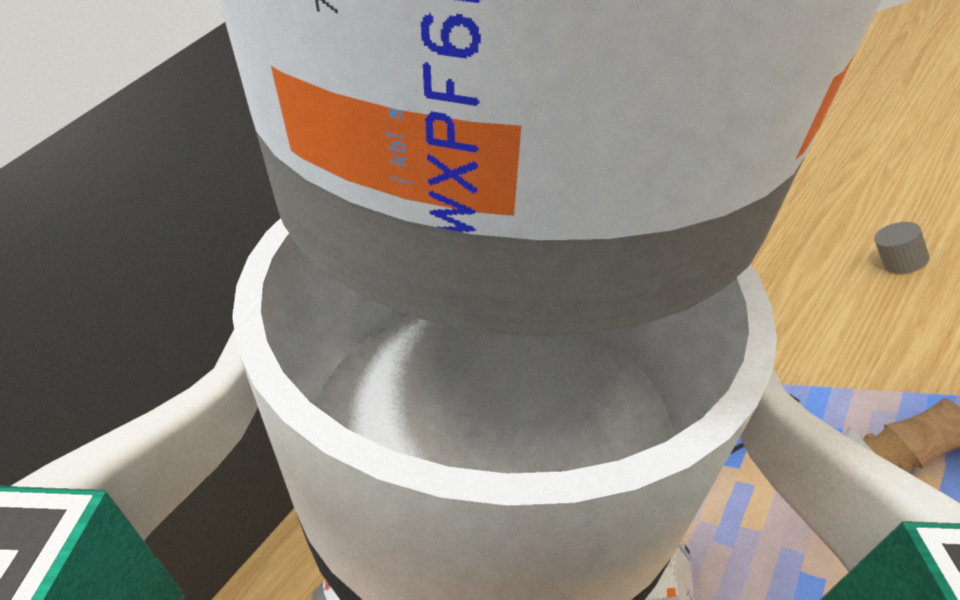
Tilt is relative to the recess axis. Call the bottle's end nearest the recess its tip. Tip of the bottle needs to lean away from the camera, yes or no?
No
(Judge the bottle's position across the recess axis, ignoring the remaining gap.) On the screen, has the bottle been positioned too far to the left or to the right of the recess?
It has been positioned too far to the right.
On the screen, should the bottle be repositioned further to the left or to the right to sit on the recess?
It should be repositioned further to the left.
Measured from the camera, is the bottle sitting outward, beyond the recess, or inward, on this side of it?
Outward
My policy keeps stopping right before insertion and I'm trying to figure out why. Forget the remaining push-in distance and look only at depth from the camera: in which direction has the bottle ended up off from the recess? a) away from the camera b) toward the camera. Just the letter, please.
a
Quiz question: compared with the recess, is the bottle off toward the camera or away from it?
Away from it
